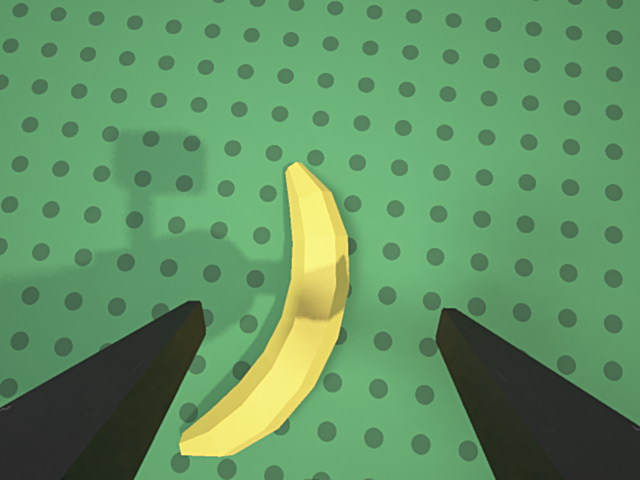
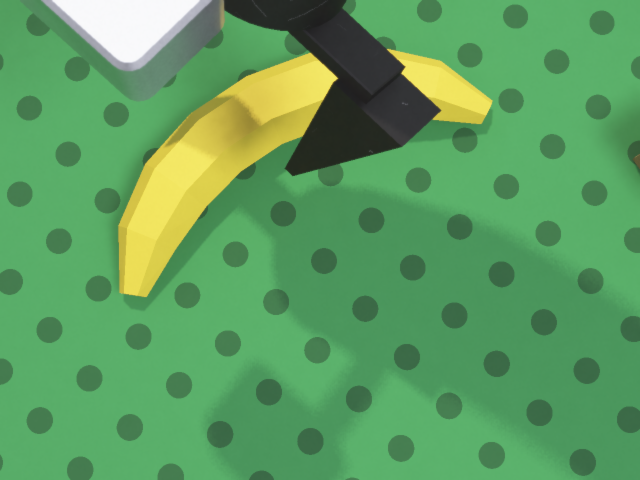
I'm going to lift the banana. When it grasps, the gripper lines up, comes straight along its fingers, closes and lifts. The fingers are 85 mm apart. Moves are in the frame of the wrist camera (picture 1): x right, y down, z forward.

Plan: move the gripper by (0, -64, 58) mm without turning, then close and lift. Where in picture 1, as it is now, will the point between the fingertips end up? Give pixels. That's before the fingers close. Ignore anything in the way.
(320, 177)

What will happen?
The fingers miss it, and close on air.

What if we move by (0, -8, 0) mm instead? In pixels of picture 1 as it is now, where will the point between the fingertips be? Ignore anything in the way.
(320, 297)

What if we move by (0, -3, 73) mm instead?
(320, 282)
